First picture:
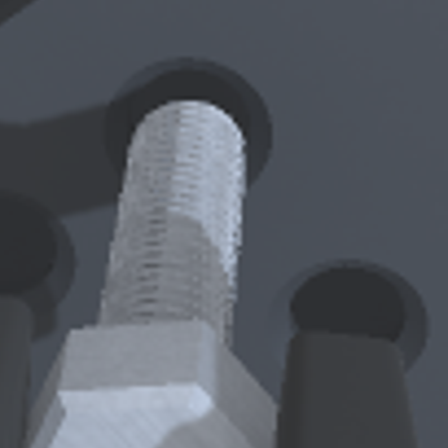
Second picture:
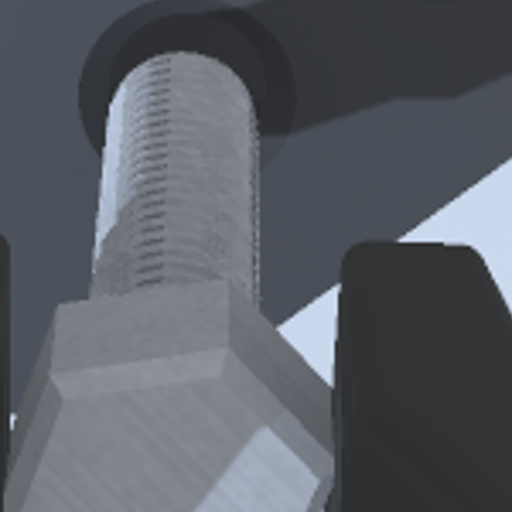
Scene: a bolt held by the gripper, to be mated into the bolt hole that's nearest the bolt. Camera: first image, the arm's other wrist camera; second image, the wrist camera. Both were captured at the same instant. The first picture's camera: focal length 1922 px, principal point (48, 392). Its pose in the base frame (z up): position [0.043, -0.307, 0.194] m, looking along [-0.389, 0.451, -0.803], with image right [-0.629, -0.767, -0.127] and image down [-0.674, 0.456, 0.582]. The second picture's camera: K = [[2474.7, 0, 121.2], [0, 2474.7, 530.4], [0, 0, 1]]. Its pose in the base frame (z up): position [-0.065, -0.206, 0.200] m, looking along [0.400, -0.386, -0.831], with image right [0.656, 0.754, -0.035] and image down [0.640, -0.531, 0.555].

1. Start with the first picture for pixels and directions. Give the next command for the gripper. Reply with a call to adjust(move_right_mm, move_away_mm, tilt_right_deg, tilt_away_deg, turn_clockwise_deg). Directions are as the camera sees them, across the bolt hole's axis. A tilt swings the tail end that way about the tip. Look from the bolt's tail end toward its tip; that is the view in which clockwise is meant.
adjust(-0.3, 0.1, 0, 0, 0)
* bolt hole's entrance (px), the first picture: (187, 135)
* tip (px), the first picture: (188, 149)
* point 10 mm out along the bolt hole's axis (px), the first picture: (179, 192)
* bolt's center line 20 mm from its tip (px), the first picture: (171, 274)
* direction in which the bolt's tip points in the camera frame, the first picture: [0.12, -0.58, 0.80]
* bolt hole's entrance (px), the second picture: (187, 99)
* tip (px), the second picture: (182, 118)
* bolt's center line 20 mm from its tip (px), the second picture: (176, 257)
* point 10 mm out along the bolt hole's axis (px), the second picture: (185, 163)
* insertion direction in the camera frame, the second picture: [0.03, -0.55, 0.83]
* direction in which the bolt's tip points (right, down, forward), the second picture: [0.04, -0.55, 0.83]
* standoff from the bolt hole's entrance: 2.8 mm
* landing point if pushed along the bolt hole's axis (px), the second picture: (182, 100)
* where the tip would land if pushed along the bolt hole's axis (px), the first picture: (190, 134)
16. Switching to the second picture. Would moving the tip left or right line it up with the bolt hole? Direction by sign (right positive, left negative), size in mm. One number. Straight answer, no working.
0.3
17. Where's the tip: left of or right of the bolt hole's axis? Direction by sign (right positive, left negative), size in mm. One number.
-0.3
